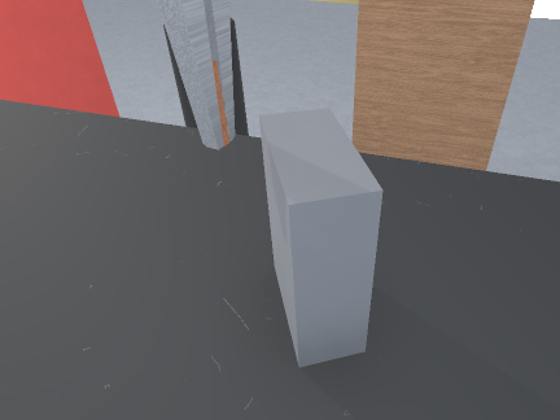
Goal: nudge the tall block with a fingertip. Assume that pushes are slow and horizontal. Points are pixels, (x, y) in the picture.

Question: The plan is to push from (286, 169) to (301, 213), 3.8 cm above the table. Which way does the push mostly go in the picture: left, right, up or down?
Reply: down

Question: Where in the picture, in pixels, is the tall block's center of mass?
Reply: (314, 238)

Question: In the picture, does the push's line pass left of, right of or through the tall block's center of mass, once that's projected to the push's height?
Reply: Through it

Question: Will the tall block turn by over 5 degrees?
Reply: No
